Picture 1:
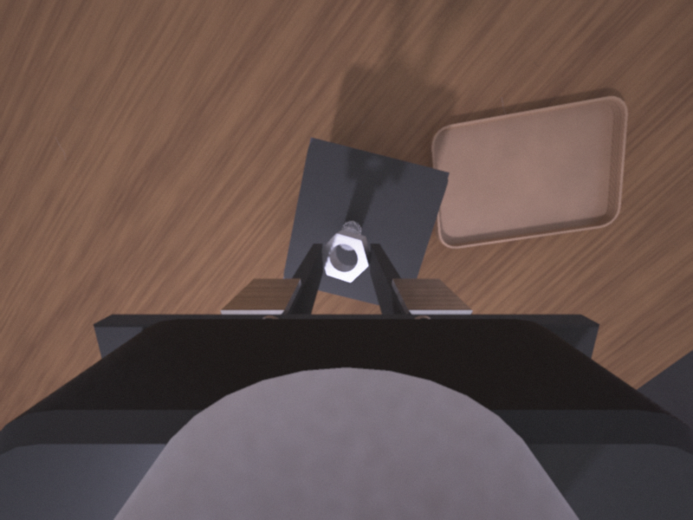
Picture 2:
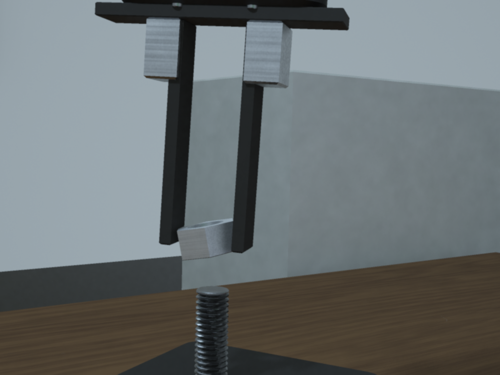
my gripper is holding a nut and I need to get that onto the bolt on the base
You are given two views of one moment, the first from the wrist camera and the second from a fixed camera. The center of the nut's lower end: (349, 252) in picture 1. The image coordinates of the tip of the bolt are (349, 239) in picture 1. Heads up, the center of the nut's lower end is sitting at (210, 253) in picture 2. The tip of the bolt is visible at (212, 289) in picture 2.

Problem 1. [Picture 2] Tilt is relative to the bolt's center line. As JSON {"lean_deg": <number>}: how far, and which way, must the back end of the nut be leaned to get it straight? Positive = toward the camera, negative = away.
{"lean_deg": 2}
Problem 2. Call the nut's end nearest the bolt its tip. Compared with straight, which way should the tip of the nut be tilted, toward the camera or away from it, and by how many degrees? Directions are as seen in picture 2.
Away from the camera, 2°
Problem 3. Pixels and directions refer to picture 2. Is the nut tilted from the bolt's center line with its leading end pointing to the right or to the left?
right
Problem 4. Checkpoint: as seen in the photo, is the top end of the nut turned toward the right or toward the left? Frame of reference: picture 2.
left
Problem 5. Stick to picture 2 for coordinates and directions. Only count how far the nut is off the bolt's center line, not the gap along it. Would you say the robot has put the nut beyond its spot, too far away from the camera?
No
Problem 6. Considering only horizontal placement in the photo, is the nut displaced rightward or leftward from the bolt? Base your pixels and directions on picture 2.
It's displaced leftward.
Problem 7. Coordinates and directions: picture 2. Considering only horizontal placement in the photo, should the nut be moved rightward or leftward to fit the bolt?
It should be moved rightward.
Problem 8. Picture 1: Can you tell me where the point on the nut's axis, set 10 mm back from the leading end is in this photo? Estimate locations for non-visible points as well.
(345, 256)
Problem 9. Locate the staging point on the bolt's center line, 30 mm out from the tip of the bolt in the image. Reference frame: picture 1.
(348, 248)
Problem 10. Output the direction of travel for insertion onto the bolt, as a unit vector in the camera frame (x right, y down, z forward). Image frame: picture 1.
[0.04, -0.25, 0.97]
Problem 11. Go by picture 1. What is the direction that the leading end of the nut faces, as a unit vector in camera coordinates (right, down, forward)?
[0.24, -0.26, 0.93]
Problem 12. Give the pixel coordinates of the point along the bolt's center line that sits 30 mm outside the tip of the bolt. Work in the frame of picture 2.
(214, 226)
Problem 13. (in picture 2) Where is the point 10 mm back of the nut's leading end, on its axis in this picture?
(206, 232)
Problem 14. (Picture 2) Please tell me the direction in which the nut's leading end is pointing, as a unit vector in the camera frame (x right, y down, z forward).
[0.17, 0.98, 0.05]
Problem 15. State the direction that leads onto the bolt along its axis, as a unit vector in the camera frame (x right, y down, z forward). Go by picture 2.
[-0.02, 1.00, 0.07]
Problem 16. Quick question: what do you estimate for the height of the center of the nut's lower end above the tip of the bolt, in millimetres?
17.9
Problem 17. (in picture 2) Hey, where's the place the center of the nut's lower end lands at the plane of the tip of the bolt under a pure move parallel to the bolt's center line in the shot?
(209, 291)
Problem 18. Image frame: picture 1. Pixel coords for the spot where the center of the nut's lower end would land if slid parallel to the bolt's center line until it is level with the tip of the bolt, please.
(349, 246)
